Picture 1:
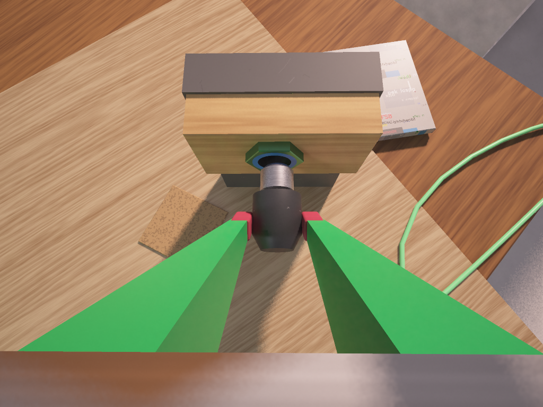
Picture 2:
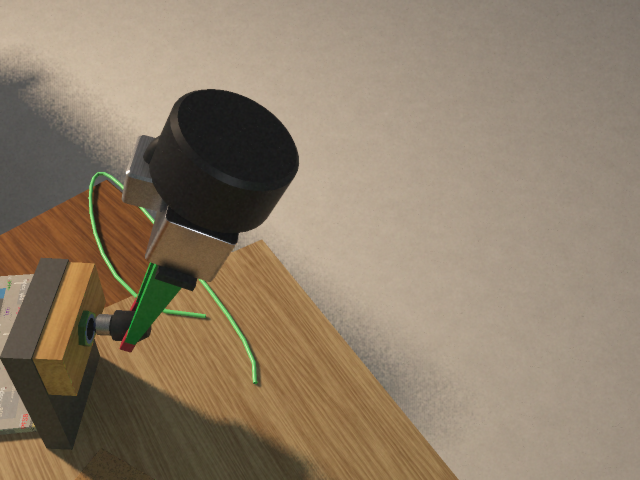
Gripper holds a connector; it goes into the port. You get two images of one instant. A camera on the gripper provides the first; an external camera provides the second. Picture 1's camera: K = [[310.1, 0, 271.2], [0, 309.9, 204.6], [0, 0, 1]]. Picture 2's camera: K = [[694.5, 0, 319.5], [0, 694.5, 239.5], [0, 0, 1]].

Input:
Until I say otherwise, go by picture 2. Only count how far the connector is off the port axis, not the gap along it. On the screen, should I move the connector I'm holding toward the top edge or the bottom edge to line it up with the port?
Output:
bottom
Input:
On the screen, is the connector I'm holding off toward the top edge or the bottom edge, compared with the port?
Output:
top
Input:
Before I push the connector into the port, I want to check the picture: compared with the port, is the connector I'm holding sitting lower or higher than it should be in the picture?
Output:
higher
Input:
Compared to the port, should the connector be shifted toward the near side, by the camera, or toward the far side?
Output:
Toward the far side, 3 mm.
